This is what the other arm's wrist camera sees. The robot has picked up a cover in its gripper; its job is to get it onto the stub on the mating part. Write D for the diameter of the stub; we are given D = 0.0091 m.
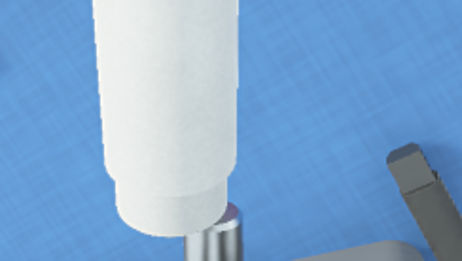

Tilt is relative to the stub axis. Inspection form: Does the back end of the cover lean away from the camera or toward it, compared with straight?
The back end leans 9° toward the camera.
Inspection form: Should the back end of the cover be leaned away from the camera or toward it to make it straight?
The back end should be leaned 9° away from the camera.
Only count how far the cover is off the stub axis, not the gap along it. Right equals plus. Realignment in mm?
6 mm
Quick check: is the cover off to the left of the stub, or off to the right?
It's off to the left.
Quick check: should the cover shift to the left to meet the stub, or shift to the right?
It should shift to the right.
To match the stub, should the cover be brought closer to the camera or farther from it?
Closer
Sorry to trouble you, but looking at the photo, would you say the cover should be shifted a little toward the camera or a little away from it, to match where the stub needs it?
toward
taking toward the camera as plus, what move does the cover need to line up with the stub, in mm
+1 mm
